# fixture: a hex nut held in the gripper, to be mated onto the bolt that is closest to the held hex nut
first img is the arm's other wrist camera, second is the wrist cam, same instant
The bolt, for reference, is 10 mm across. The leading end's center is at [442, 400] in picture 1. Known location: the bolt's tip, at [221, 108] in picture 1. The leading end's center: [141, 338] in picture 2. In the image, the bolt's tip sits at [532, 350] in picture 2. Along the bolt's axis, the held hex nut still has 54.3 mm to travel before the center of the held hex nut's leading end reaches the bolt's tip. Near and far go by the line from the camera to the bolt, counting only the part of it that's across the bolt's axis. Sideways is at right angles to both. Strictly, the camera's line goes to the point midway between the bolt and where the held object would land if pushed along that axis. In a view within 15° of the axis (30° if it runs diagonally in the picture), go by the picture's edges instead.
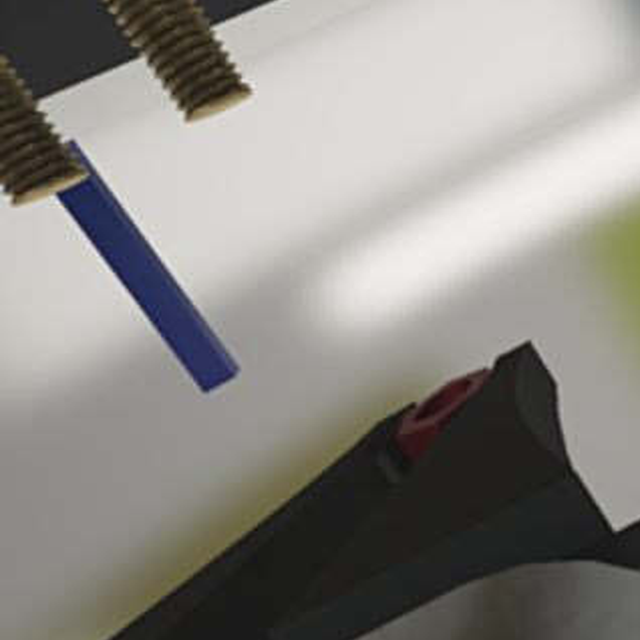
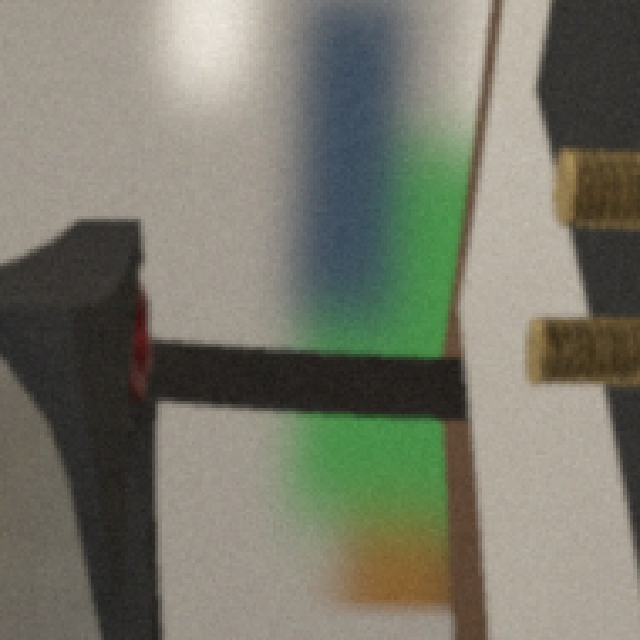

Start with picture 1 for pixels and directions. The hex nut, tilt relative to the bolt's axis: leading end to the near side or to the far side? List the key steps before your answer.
If it were straight, the hex nut would be seen about 110° from end-on
It's seen about 105° from end-on
Its tail end leans 110 - 105 = 5° to the near side, so its leading end points to the far side
Answer: far side

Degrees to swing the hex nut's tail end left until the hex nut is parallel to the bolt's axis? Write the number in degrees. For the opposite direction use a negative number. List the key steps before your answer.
Leading end at [442, 400]
10 mm back along its center line: [475, 448]
If it were straight, that would be at [473, 447]
The difference has a component of 1.5 px right
At about 6.34 px/mm, that's 1.5 / 6.34 = 0.2 mm
Its tail end leans asin(0.2 / 10) = 1° that way, so its leading end points left
Answer: 1

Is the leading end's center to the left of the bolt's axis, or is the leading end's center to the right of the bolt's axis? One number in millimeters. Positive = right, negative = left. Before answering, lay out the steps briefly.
Leading end at [442, 400], bolt at [221, 108]
Gap along the axis ≈ 54.3 mm
Pushed straight on, it lands at [249, 96]
Its miss has a component of 31.2 px right
Scale that way ≈ 7.66 px/mm
Offset = 31.2 / 7.66 = 4.1 mm
Answer: 4.1
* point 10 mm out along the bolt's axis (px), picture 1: [262, 172]
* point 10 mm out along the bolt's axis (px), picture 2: [460, 348]
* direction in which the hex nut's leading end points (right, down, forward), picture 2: [1.00, -0.02, 0.02]
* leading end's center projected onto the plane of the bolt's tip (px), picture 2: [525, 360]
